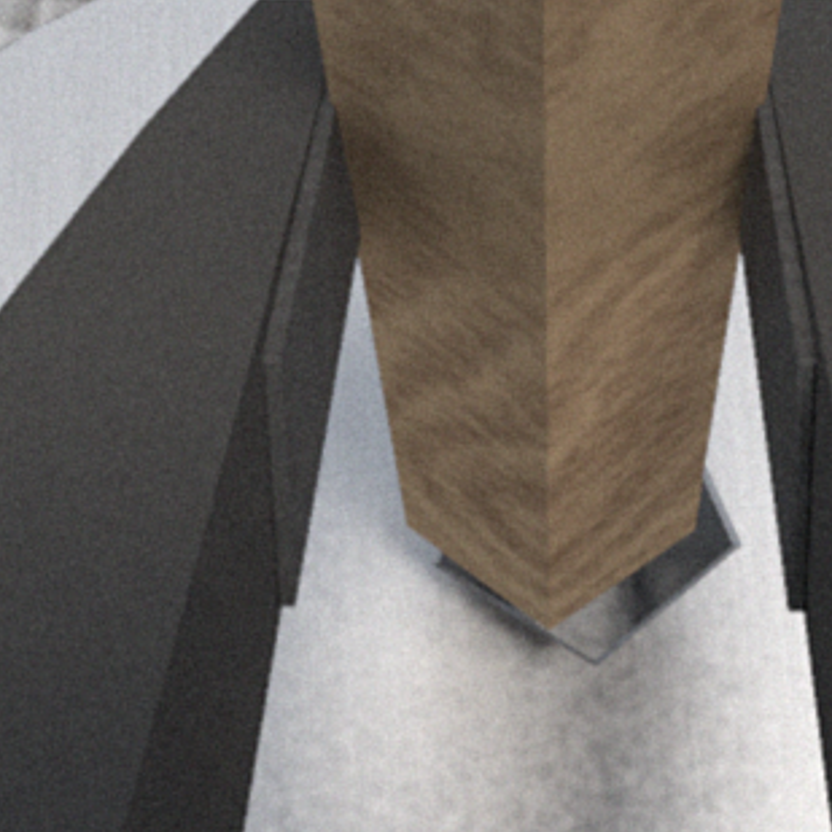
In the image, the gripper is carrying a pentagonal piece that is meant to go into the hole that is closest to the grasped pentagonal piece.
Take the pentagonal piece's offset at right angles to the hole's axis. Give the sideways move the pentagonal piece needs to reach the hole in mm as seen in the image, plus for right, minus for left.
+2.1 mm
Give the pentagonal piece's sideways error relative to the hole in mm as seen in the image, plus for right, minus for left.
-2.1 mm
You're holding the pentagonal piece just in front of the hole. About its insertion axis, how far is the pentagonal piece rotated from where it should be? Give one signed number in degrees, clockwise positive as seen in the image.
+4.3°
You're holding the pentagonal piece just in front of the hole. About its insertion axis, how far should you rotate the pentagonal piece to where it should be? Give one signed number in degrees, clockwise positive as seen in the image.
-4.3°
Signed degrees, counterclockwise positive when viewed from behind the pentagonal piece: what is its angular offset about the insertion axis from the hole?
-4.3
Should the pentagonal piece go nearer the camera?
No
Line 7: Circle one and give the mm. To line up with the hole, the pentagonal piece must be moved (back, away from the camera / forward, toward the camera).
Back, away from the camera, 2.3 mm
